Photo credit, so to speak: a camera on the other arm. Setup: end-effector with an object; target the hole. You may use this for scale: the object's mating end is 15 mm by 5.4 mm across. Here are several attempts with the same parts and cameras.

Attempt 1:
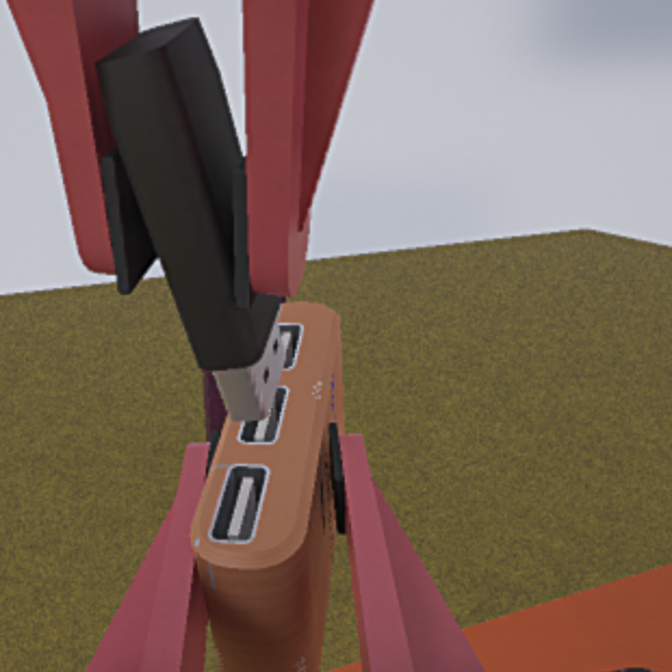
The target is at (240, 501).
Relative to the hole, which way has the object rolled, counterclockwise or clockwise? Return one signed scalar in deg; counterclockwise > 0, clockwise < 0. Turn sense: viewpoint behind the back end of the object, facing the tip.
-2
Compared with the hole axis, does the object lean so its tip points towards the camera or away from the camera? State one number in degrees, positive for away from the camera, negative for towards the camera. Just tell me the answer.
-2
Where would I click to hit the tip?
(260, 387)

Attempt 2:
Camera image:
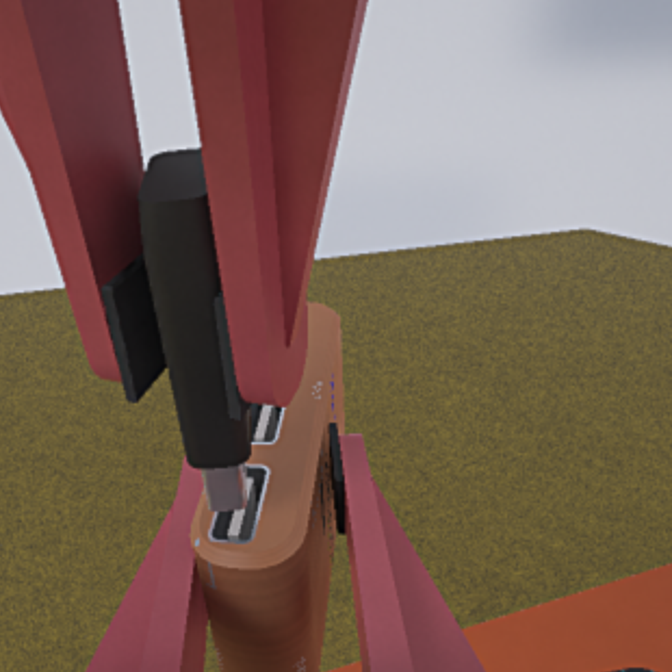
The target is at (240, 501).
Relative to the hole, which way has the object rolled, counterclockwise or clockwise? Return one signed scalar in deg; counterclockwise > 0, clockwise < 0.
11
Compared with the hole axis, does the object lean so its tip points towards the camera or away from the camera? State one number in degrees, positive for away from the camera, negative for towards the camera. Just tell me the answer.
0
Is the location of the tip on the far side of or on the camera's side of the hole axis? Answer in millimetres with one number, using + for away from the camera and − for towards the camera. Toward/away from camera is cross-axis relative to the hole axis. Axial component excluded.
-2
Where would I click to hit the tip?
(228, 474)

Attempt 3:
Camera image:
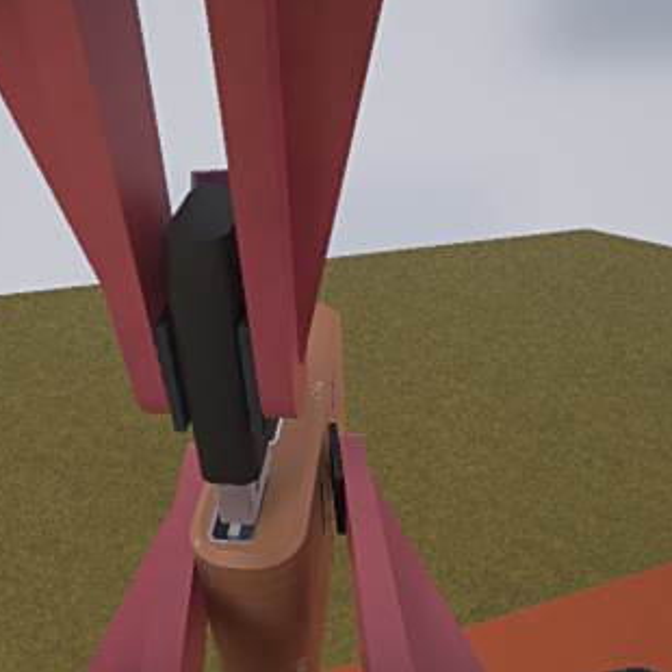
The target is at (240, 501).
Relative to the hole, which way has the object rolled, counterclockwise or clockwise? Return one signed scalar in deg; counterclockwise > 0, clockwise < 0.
0
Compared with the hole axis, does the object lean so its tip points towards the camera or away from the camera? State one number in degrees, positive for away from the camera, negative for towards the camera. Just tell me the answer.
0
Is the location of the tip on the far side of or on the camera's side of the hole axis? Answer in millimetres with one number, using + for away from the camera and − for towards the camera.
1
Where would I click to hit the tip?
(246, 488)

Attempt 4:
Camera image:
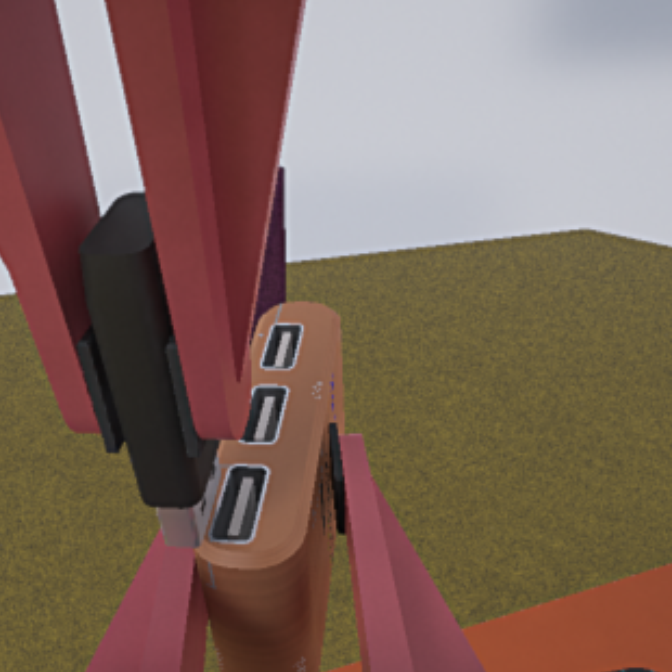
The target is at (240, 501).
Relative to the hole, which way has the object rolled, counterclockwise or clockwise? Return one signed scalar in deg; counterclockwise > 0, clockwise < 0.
1
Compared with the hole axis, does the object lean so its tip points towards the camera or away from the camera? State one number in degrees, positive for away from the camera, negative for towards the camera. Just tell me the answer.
1
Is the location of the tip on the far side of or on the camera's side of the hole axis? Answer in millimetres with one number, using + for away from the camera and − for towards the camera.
-3
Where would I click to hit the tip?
(194, 507)

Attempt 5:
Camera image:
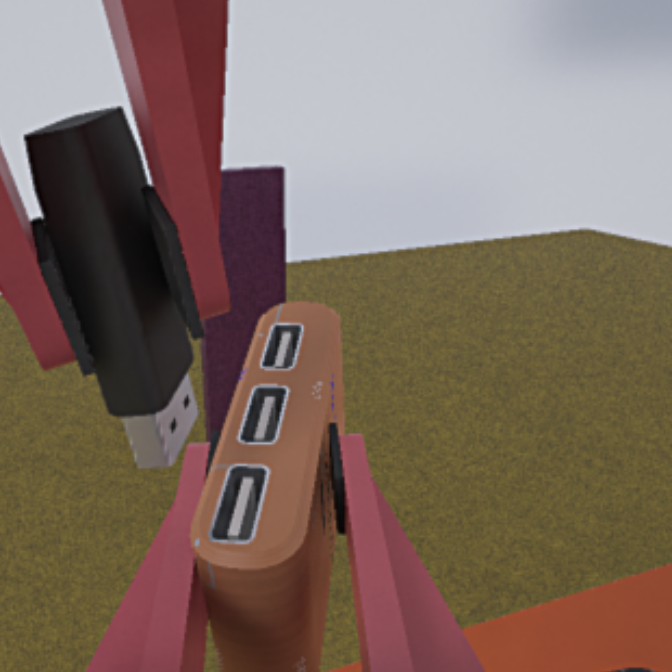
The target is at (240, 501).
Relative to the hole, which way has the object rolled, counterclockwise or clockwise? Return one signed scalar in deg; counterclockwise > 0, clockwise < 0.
0
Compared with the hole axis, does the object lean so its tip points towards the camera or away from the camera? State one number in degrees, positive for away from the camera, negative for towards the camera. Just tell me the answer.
-10
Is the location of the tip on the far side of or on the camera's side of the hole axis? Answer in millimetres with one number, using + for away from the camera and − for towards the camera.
3
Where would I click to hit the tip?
(170, 439)

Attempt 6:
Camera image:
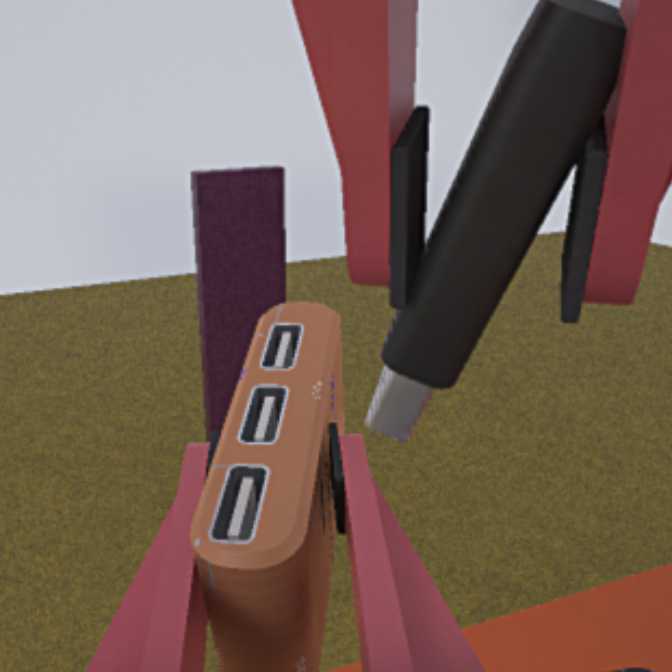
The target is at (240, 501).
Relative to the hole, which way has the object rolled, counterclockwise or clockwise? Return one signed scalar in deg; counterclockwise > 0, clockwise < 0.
-9
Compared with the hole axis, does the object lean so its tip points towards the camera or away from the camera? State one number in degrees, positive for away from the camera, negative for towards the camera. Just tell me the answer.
3
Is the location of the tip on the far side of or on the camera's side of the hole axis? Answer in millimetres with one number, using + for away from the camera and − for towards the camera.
-9
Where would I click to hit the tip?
(395, 400)
